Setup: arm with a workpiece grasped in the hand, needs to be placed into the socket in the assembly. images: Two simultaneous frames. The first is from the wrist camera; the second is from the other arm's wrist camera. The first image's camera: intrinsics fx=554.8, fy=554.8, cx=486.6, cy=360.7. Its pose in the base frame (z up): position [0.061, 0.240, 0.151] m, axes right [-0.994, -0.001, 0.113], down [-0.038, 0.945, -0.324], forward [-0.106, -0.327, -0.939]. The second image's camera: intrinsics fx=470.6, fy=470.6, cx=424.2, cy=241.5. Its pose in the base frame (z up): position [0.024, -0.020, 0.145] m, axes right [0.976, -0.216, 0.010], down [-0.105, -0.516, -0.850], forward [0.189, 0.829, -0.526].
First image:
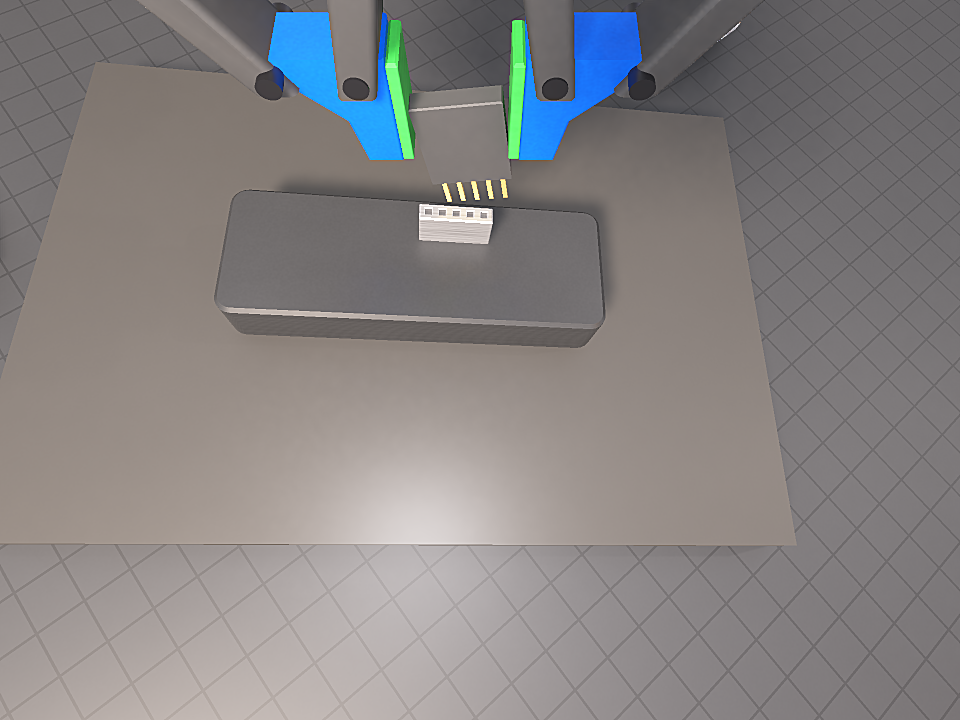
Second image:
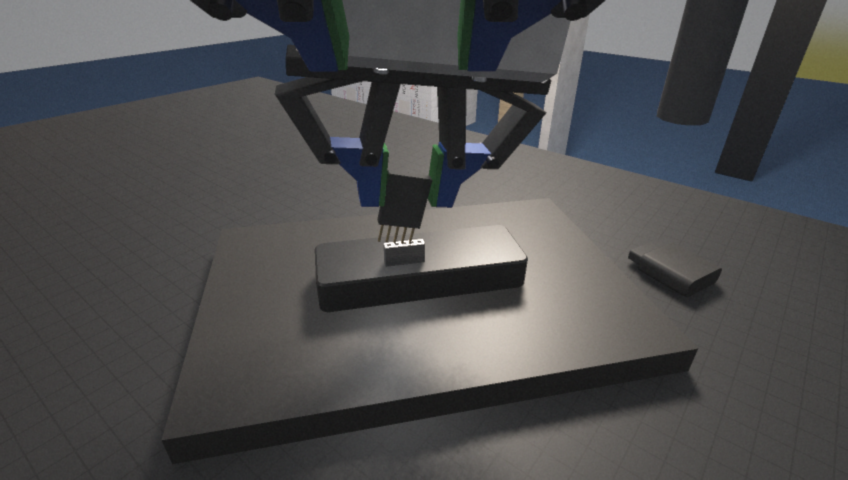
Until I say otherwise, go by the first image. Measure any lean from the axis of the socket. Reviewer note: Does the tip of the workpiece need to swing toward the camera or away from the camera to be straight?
The tip needs to swing 2° toward the camera.

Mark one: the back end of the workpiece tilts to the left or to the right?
left

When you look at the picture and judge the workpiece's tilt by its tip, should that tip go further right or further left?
The tip should go further left.

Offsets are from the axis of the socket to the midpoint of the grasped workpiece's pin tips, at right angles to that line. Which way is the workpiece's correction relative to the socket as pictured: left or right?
Left

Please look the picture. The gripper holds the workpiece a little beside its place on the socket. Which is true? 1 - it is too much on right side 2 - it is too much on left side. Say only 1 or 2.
1

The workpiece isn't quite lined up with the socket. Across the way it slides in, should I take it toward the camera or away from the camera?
toward

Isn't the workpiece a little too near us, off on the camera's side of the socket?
No
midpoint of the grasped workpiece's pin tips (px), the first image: (477, 197)
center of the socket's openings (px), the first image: (456, 212)
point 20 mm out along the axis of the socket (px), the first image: (462, 160)
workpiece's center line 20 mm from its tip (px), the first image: (465, 142)
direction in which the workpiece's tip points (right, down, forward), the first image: [0.12, 0.32, 0.94]
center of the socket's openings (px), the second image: (404, 243)
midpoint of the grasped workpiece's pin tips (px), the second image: (394, 242)
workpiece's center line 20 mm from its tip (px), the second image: (403, 202)
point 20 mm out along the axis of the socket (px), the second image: (403, 204)
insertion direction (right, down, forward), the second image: [-0.01, 0.85, 0.53]
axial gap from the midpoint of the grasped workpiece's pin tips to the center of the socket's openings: 2.8 mm
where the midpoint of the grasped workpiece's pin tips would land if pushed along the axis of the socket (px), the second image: (394, 247)
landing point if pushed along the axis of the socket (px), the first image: (476, 204)
